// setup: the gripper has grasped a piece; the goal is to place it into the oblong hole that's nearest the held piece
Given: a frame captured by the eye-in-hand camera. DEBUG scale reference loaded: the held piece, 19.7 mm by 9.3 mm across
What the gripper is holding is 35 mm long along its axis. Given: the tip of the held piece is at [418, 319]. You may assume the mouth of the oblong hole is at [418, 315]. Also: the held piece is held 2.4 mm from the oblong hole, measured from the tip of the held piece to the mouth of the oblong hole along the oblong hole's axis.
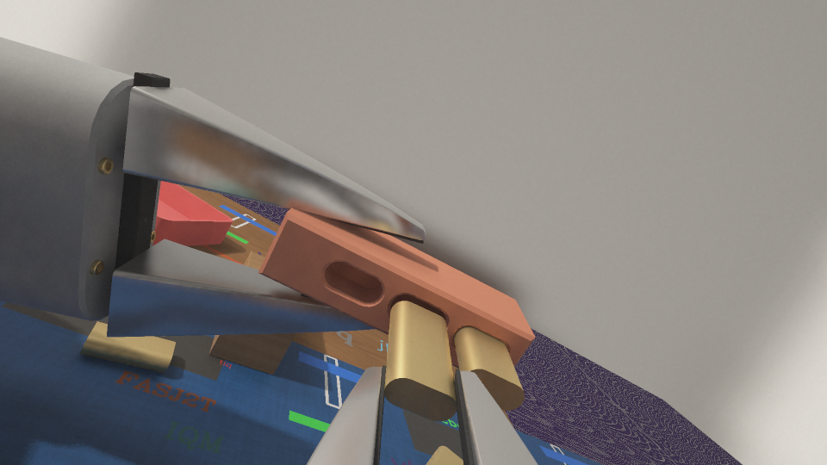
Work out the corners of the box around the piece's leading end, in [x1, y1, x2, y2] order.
[390, 300, 446, 337]

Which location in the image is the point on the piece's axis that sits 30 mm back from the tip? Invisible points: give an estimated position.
[420, 385]

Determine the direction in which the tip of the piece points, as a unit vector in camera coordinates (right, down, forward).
[-0.01, -0.38, 0.93]

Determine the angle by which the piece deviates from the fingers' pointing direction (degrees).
0 degrees

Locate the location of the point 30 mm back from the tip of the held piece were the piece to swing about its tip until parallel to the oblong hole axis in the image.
[420, 376]

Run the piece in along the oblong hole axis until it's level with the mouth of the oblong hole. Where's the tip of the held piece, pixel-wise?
[418, 315]

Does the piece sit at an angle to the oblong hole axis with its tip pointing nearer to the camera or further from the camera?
nearer

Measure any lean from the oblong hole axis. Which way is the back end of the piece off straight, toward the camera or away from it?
Away from the camera, by 6°.

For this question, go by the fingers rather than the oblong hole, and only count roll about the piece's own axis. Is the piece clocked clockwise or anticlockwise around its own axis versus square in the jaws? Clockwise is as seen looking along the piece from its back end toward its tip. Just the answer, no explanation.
clockwise

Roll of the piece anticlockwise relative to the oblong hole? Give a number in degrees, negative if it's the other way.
0

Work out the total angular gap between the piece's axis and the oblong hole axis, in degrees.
6 degrees
